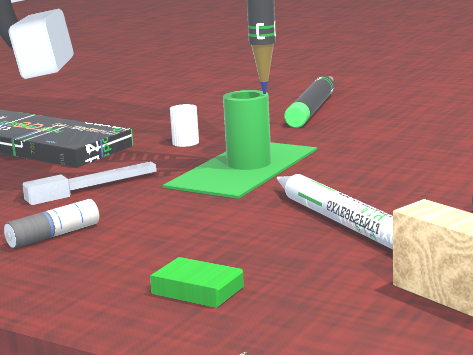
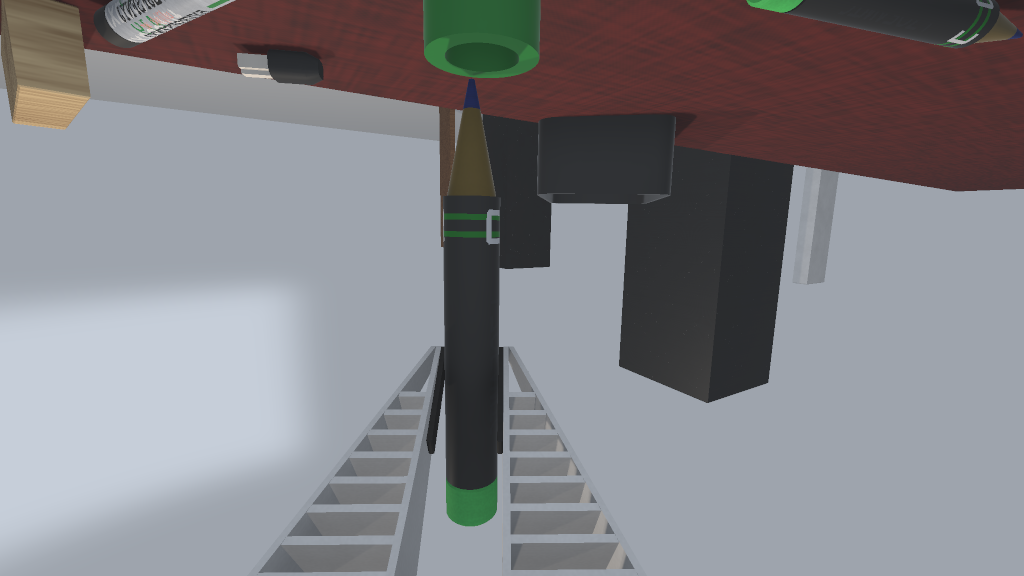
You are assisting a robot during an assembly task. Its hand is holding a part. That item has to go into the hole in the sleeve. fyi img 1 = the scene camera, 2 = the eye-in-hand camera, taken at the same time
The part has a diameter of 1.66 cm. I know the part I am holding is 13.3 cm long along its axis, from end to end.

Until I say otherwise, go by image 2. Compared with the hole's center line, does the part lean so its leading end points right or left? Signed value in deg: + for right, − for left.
0
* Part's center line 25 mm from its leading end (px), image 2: [471, 172]
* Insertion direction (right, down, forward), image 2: [0.02, -0.99, -0.16]
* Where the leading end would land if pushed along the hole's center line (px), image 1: [264, 95]
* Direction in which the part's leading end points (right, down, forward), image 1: [0.05, 0.95, 0.31]
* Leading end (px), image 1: [264, 93]
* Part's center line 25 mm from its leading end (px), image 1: [262, 54]
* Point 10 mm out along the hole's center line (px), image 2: [482, 100]

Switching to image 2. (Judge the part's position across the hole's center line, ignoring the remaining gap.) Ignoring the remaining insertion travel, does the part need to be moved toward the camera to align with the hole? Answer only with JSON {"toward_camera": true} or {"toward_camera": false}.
{"toward_camera": true}

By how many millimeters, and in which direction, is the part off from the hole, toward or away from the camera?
12.2 mm away from the camera

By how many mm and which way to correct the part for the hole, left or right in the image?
2.8 mm right

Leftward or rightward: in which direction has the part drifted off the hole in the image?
Leftward
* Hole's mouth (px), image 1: [245, 95]
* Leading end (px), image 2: [471, 79]
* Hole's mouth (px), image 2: [482, 58]
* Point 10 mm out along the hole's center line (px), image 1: [244, 79]
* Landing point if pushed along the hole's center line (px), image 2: [471, 75]
